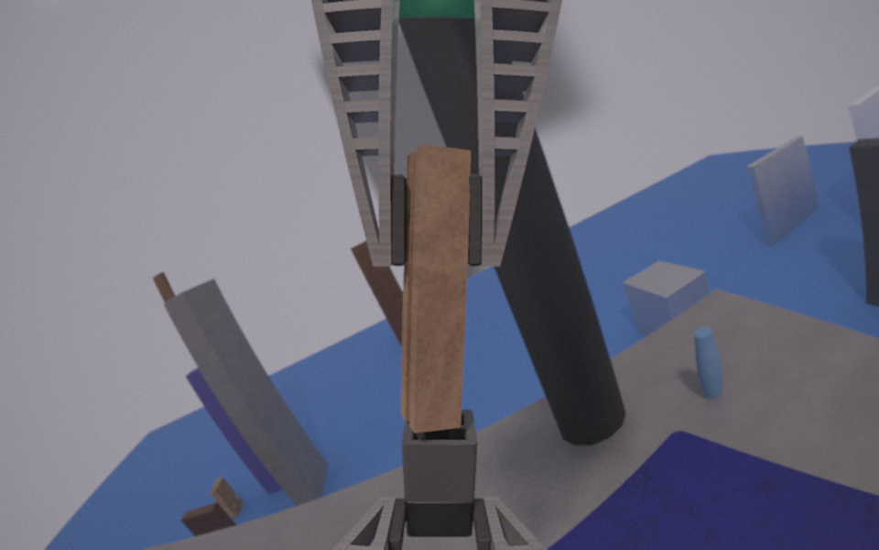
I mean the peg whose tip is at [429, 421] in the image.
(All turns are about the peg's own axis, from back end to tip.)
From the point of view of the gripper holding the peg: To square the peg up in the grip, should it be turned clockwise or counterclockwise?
Clockwise
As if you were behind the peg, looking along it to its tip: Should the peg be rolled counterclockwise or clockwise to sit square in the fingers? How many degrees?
21° clockwise
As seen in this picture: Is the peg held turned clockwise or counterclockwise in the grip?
Counterclockwise
